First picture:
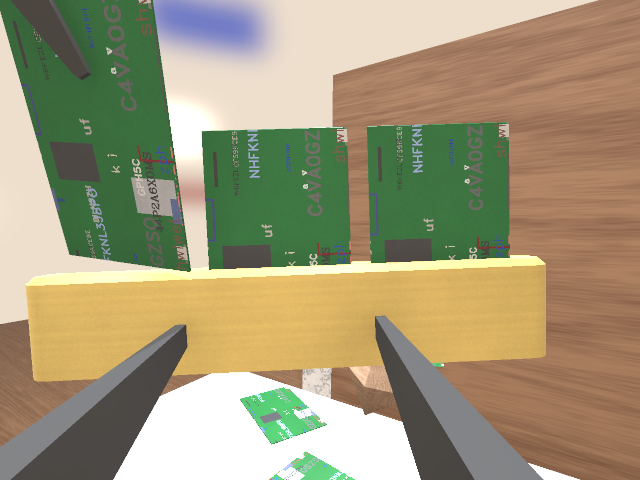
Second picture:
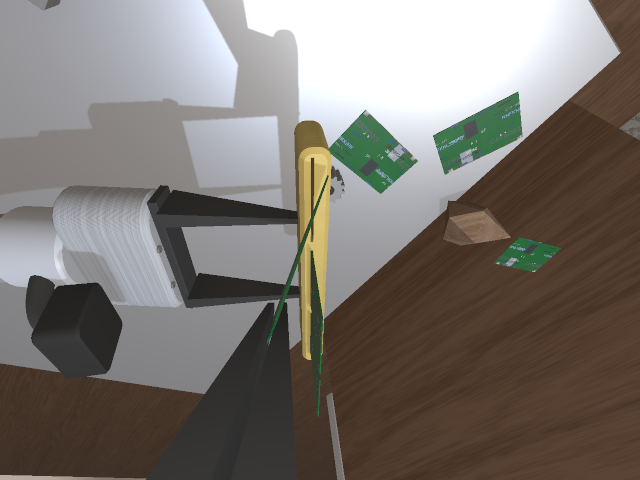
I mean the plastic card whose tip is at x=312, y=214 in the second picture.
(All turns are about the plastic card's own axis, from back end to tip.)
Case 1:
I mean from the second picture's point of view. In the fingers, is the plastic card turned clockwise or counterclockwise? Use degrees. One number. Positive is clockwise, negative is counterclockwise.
17

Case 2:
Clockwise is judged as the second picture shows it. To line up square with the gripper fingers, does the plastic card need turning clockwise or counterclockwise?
Counterclockwise

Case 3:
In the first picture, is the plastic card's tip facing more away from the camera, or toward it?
Away

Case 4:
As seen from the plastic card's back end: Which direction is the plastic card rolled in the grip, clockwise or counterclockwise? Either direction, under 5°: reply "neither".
Clockwise

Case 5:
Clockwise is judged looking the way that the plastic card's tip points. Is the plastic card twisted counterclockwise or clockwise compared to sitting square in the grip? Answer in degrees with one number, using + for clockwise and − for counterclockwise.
17
